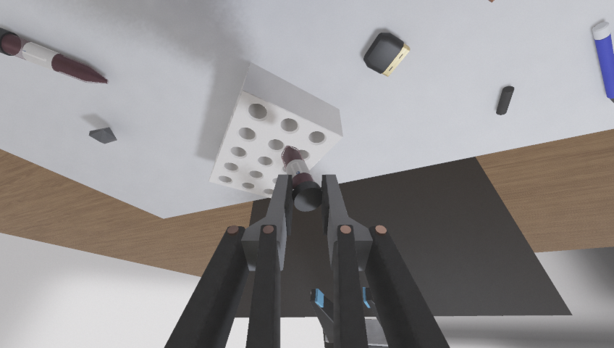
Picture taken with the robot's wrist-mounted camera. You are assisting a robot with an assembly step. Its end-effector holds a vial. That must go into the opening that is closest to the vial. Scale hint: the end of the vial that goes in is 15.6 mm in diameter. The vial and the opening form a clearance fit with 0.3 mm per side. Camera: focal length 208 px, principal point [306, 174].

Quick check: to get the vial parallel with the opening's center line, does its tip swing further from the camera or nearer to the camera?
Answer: nearer
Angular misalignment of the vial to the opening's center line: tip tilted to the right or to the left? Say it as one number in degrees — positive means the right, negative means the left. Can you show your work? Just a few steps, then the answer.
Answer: Tip at [287, 147]
50 mm back along its center line: [301, 181]
If it were straight, that would be at [283, 198]
The difference has a component of 16.1 px to the right
At about 1.44 px/mm, that's 16.1 / 1.44 = 11.2 mm
Its tail end leans asin(11.2 / 50) = 13° that way, so its tip points to the left
Final answer: -13
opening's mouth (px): [289, 126]
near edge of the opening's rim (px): [289, 119]
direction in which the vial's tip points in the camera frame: [-0.26, -0.56, 0.78]
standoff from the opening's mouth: 26.2 mm
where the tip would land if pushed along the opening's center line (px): [289, 126]
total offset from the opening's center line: 0.1 mm
